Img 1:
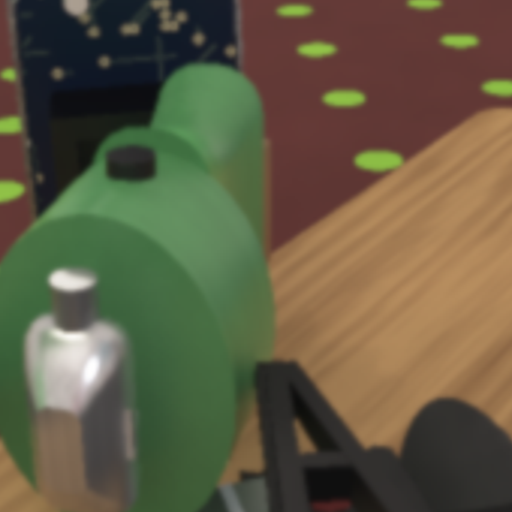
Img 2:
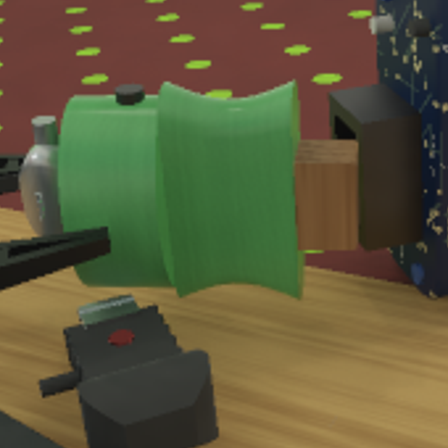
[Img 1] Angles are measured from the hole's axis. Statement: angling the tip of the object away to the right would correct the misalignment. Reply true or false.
false

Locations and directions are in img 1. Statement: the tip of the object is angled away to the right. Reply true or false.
true

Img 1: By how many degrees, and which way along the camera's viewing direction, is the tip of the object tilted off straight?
4.4° away from the camera

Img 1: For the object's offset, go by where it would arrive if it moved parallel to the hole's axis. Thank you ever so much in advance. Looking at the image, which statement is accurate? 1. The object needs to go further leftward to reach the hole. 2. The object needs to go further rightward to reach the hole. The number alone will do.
1

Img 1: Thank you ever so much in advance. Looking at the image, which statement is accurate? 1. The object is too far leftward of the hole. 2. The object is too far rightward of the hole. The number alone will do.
2

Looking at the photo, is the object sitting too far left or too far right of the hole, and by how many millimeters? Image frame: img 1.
Too far right, 17 mm
